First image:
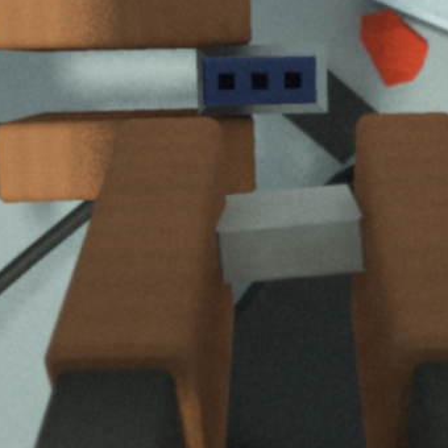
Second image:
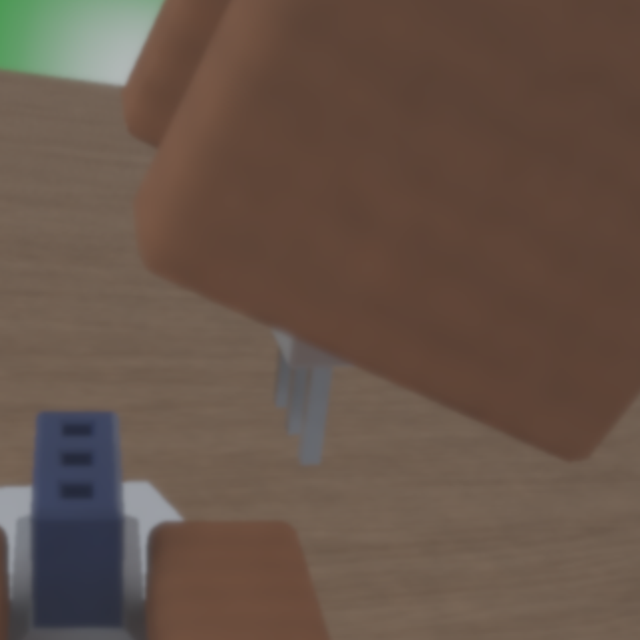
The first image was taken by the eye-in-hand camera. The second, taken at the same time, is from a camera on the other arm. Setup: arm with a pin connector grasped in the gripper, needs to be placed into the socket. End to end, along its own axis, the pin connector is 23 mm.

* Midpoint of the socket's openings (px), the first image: (259, 81)
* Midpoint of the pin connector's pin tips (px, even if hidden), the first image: (290, 200)
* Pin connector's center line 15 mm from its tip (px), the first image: (290, 229)
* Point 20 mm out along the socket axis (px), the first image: (251, 87)
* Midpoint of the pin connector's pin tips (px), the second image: (295, 430)
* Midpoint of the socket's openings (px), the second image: (77, 457)
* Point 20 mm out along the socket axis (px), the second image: (77, 84)
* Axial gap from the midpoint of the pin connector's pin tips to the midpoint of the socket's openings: 0.2 mm
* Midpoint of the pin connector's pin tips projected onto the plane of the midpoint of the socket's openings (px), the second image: (295, 432)
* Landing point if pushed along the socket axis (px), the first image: (290, 200)

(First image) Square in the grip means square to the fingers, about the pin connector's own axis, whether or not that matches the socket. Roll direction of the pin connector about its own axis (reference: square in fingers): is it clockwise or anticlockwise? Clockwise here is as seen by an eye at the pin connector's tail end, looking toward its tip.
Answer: Anticlockwise

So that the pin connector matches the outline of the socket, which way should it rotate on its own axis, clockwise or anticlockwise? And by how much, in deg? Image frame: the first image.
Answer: 4 degrees clockwise

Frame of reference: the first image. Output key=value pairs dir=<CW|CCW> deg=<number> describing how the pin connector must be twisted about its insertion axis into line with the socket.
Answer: dir=CW deg=4

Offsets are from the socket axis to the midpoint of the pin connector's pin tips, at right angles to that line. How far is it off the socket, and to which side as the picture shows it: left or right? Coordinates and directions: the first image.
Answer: 3.2 mm to the right

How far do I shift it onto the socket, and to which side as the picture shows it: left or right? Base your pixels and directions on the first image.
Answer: 3.2 mm to the left

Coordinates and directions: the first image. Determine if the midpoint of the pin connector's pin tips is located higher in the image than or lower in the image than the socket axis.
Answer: Lower

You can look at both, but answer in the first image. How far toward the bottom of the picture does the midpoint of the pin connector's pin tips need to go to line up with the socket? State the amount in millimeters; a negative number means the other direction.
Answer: -12.6
